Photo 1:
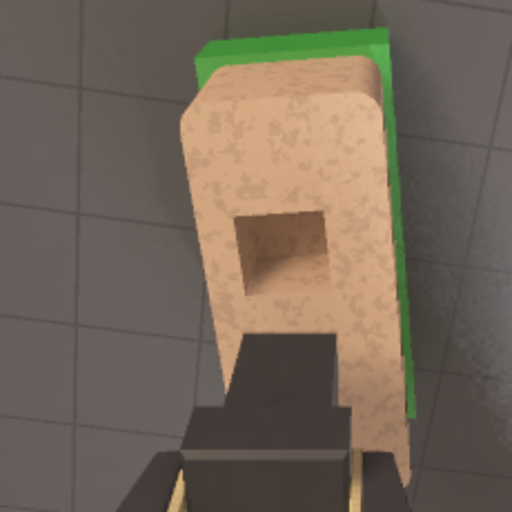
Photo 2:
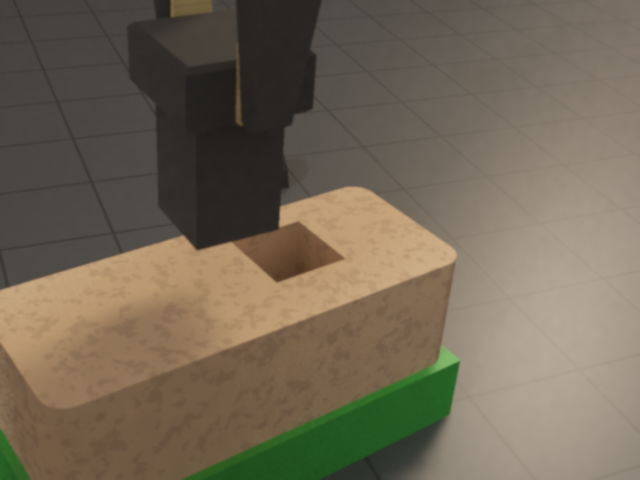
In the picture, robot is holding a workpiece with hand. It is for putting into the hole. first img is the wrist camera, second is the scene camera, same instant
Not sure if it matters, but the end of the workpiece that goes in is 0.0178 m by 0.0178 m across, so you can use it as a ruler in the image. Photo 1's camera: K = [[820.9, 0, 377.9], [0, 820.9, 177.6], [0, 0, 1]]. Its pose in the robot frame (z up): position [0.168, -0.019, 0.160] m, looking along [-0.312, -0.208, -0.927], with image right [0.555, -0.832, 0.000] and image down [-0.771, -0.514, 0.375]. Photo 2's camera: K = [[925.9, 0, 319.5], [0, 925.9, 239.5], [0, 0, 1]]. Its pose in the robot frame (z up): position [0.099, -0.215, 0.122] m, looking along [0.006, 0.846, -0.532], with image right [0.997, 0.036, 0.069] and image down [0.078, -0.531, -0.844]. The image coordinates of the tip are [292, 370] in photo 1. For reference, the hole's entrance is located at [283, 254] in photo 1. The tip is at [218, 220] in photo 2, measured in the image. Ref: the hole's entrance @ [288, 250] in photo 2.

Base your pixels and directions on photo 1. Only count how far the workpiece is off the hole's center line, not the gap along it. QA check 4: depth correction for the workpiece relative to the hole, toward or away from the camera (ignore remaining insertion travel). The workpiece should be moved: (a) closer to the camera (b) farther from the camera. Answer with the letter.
a
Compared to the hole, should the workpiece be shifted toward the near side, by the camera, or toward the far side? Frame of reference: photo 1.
Toward the near side, 17.4 mm.
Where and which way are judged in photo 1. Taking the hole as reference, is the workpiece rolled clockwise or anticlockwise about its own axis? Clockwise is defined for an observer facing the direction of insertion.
Clockwise
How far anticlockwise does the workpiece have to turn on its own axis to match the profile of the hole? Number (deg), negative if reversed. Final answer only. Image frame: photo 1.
4
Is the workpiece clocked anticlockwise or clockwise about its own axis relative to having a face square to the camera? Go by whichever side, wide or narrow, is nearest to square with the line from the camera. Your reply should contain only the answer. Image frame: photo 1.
Anticlockwise
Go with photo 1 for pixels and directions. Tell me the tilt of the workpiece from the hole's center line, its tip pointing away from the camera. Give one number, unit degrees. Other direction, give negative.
0
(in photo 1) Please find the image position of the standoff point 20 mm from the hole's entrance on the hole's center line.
[271, 305]
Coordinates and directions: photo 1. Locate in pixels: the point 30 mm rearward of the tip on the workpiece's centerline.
[274, 481]
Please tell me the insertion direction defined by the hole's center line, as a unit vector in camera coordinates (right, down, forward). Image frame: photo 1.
[0.00, -0.38, 0.93]
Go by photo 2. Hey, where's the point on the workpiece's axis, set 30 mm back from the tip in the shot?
[219, 78]
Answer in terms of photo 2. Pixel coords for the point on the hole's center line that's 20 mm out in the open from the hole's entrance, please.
[293, 169]
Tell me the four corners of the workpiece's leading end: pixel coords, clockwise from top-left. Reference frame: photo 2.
[162, 209], [236, 192], [275, 230], [197, 250]
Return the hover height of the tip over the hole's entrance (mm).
13.7 mm
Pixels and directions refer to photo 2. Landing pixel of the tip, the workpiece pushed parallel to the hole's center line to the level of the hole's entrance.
[217, 276]
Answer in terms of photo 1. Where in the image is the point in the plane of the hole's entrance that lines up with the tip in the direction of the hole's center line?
[298, 331]
